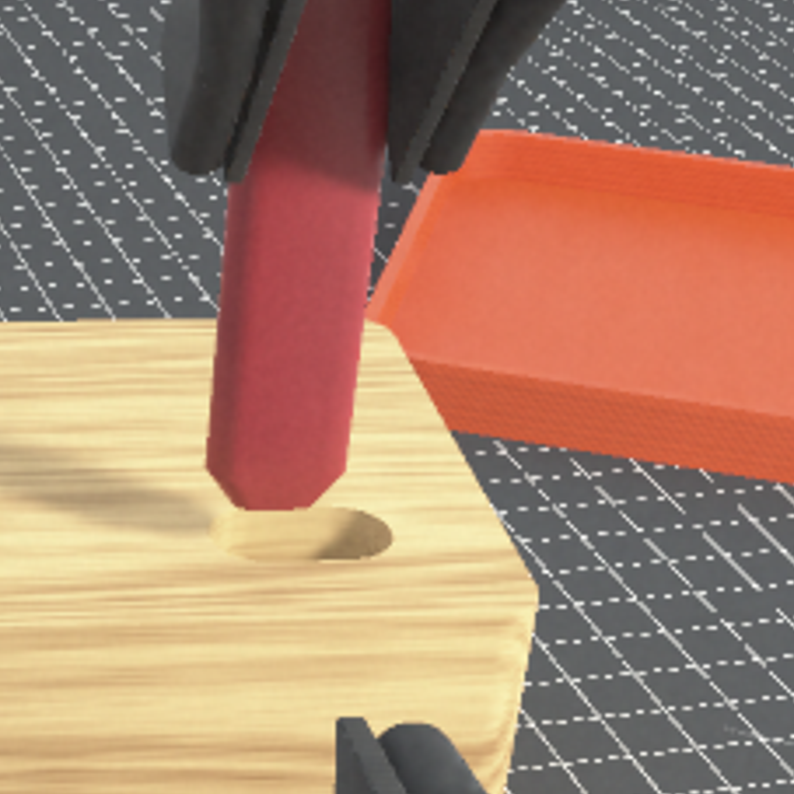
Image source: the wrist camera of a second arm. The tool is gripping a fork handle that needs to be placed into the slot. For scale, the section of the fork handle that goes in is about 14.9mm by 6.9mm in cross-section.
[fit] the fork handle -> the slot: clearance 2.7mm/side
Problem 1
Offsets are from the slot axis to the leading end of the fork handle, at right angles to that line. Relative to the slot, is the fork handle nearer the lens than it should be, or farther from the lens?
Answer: Nearer

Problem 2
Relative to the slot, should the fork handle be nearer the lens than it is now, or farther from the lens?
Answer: Farther

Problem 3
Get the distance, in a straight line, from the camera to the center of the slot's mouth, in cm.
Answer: 26.8 cm

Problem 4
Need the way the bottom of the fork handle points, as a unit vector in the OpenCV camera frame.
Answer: [-0.05, 0.81, 0.59]

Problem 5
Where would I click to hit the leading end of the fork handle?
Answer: (271, 500)

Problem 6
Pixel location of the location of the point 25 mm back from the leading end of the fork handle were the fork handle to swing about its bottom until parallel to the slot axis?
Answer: (294, 275)

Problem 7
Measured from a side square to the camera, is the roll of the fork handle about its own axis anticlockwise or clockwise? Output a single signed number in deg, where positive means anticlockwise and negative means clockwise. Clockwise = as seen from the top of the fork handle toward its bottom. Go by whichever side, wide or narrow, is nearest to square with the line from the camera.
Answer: 14

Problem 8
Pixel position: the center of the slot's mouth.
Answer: (300, 533)

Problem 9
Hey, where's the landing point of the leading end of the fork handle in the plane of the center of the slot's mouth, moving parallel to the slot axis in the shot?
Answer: (266, 553)

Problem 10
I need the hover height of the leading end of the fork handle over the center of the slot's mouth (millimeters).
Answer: 6.3

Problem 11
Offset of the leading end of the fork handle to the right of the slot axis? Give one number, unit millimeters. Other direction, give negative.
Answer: -3.4

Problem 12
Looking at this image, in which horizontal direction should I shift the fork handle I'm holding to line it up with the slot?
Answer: To the right.

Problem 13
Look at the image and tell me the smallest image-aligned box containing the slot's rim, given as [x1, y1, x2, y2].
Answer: [207, 506, 392, 561]

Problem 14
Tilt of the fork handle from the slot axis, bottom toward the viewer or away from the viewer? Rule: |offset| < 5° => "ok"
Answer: ok

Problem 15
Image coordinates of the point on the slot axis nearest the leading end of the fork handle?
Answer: (306, 480)
